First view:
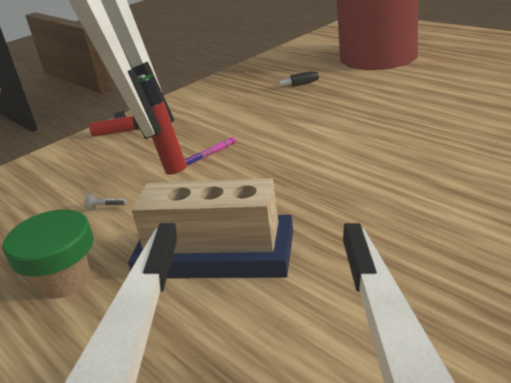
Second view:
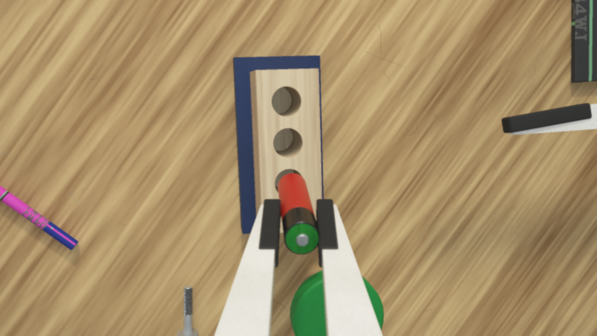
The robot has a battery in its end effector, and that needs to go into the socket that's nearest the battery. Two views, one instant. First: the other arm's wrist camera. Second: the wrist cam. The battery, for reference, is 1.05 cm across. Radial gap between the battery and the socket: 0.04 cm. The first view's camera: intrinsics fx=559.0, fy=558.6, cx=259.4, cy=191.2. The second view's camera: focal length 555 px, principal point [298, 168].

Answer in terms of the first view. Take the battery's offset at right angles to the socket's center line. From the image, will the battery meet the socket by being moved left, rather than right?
Yes
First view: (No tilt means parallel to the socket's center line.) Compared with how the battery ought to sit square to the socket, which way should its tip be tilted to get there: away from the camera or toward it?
Away from the camera
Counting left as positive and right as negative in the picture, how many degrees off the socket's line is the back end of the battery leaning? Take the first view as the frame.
7°
